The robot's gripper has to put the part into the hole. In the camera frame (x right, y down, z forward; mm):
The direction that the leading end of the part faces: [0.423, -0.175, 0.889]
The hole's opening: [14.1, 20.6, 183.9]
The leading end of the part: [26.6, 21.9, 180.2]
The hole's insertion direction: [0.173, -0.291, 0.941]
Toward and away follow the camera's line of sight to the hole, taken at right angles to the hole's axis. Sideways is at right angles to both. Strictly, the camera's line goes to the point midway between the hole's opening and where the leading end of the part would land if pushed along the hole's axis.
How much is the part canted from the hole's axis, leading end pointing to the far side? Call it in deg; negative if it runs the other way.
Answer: 4
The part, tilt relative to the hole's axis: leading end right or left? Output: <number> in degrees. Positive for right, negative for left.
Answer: 16
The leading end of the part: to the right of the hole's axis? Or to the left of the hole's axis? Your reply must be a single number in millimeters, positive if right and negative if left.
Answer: 12.9
